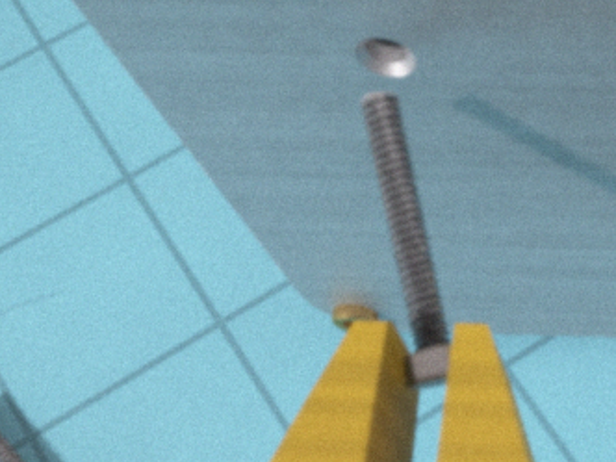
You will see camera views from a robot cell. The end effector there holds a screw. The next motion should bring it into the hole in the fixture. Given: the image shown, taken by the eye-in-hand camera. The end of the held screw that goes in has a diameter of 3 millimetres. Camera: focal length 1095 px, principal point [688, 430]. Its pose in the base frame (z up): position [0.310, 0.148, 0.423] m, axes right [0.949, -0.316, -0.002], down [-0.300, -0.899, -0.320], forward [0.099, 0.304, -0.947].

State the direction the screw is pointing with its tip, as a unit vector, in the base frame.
[0.09, 0.96, 0.28]
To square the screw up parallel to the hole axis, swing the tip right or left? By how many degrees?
Right, 19 degrees
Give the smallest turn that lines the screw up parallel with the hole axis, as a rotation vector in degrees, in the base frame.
[-16, 6, -14]
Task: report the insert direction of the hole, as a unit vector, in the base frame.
[0.34, 0.94, 0.00]
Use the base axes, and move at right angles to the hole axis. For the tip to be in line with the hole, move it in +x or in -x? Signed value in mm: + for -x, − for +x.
0.0
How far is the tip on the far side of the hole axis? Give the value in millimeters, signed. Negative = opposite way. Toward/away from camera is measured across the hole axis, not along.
0.0
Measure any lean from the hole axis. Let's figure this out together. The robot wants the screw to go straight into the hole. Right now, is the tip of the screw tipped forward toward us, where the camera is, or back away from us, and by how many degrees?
Forward toward us, 11 degrees.
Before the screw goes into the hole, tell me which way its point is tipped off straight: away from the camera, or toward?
Toward
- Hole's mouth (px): [385, 57]
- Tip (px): [379, 98]
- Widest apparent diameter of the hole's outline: 43 px
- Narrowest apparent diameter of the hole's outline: 25 px
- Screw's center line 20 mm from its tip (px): [434, 351]
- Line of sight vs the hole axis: 55 degrees
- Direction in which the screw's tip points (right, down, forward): [-0.22, -0.98, 0.03]
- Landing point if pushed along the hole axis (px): [384, 57]
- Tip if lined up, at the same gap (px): [379, 98]
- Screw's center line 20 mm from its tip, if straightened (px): [345, 337]
